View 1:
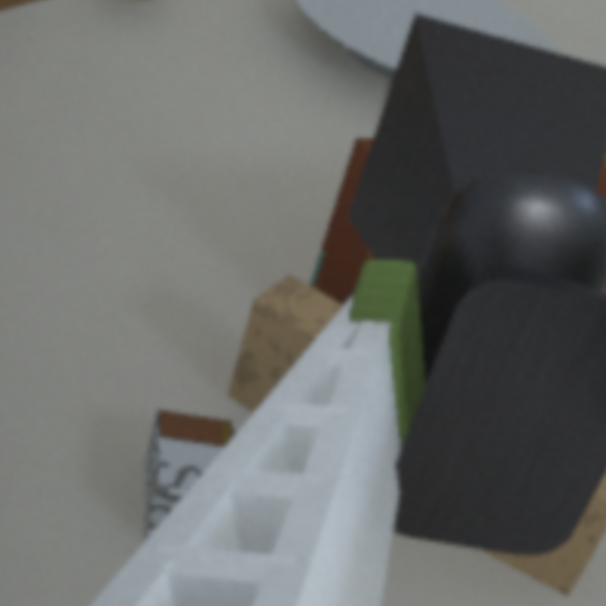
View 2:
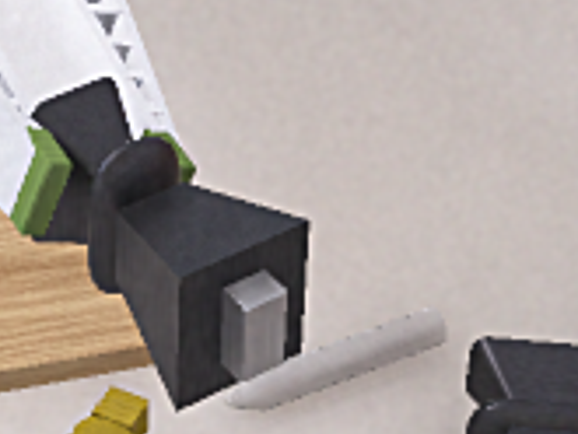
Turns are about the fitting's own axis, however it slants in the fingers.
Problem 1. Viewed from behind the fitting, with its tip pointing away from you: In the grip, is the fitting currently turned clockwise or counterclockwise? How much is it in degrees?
Clockwise, 20 deg

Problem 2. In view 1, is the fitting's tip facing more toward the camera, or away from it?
Away

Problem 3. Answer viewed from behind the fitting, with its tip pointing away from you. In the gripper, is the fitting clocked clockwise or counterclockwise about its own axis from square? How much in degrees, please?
Clockwise, 20 deg
